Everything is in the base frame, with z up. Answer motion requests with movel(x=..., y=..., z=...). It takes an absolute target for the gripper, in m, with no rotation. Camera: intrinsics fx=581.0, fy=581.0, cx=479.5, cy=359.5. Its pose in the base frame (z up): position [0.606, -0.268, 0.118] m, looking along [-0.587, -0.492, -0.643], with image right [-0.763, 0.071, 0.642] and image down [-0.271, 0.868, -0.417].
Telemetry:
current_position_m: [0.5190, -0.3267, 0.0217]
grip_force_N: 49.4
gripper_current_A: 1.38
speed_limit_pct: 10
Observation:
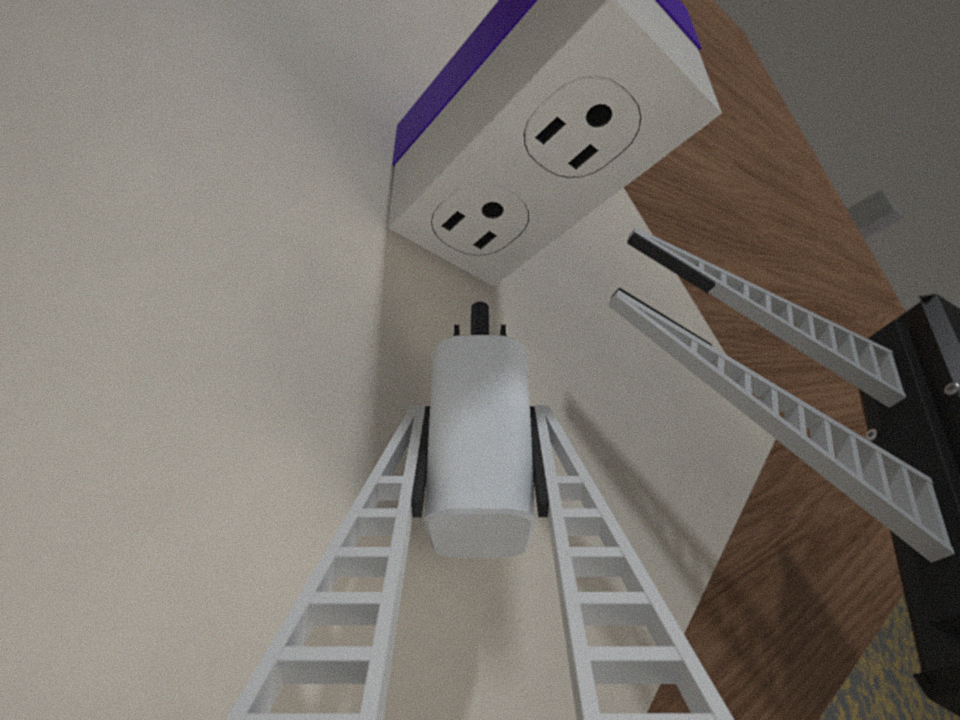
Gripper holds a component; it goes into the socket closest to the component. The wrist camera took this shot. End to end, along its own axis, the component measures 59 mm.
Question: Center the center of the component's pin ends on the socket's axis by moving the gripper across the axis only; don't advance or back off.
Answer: movel(x=0.5189, y=-0.3267, z=0.0216)

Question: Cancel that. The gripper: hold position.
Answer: movel(x=0.5190, y=-0.3267, z=0.0217)
